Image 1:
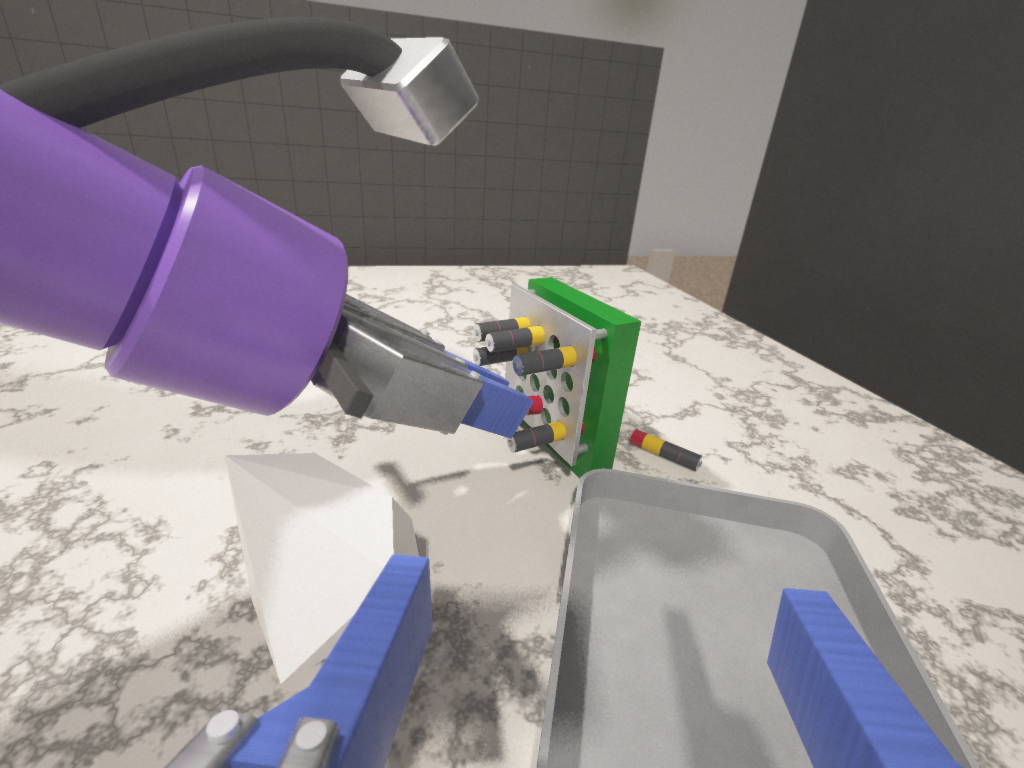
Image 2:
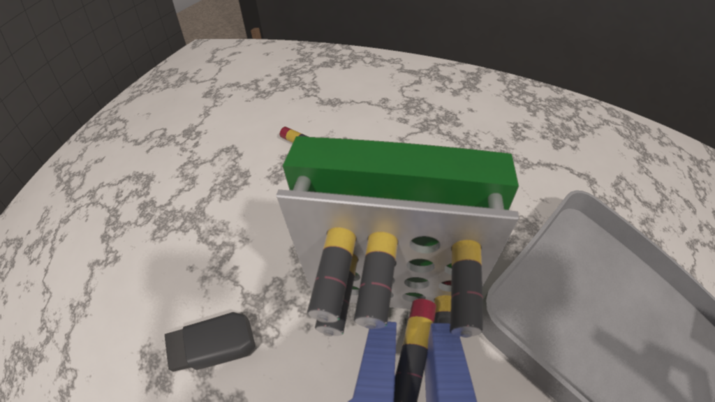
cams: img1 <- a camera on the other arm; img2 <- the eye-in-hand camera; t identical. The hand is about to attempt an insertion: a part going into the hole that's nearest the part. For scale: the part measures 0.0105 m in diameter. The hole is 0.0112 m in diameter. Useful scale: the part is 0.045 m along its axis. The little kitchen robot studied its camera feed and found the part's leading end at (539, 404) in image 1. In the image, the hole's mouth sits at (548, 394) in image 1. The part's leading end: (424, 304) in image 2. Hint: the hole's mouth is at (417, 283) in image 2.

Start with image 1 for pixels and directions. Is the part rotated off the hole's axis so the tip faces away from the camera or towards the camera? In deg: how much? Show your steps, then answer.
If it were straight, the part would be seen about 60° from end-on
It's seen about 64° from end-on
Its back end leans 64 - 60 = 4° away from the camera, so its tip points towards the camera
So: towards, 4°

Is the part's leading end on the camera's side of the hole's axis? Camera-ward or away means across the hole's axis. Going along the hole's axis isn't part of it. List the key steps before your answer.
Image 1: tip at (539, 404), hole at (548, 394)
Image 2: tip at (424, 304), hole at (417, 283)
Let g be the gap along the axis, d the offset away from image 1's camera, and s the offset downward in image 1
s ≈ 4.4 mm
In image 1 it looks 6.2 mm out along the axis: 0.86 g + 0.52 d = 6.2
In image 2 it looks 3.9 mm across the axis (right is positive): -0.86 d + 0.51 s = 3.9
Solving: g = 8.4 mm, d = -1.9 mm
So: yes

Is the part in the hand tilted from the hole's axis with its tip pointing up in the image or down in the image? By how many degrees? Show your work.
Tip at (539, 404)
10 mm back along its center line: (522, 406)
If it were straight, that would be at (523, 408)
The difference has a component of 1.9 px up in the image
At about 1.84 px/mm, that's 1.9 / 1.84 = 1.0 mm
Its back end leans asin(1.0 / 10) = 6° that way, so its tip points down in the image
So: down, 6°
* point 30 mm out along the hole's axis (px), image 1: (501, 404)
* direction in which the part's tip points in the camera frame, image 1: [0.91, -0.07, 0.40]
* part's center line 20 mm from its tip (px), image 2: (415, 347)
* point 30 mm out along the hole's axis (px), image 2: (410, 350)
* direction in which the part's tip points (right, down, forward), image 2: [0.27, -0.70, 0.66]
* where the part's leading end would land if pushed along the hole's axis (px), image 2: (425, 286)
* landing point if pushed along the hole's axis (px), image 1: (551, 401)

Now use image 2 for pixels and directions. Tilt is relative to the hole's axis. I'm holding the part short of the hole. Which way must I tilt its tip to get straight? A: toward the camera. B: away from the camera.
A

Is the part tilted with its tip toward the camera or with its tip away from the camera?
It's tilted 4° with its tip away from the camera.
